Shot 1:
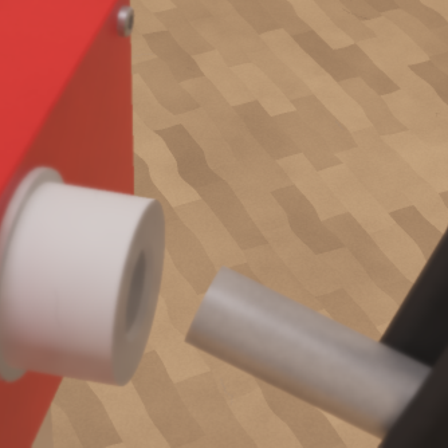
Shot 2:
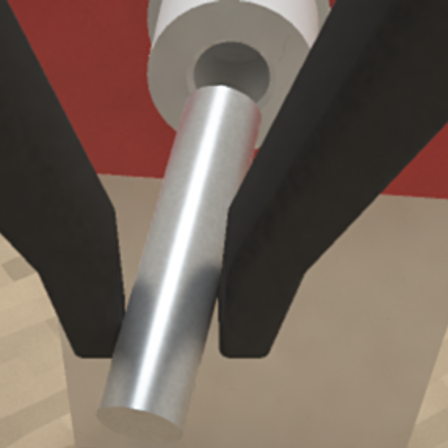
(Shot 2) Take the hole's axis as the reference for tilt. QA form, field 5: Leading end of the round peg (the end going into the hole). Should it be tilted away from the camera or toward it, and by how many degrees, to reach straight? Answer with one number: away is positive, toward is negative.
16°
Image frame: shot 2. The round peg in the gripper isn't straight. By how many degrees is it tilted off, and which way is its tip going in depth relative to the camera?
16°, tip toward the camera
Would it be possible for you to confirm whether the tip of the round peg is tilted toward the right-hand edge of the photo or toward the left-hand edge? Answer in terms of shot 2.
It is tilted toward the right-hand edge.
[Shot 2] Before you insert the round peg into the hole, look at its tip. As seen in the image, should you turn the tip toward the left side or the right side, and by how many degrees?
The left side, 6 degrees
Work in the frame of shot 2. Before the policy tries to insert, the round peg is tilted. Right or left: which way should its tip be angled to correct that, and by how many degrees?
Left, 6 degrees
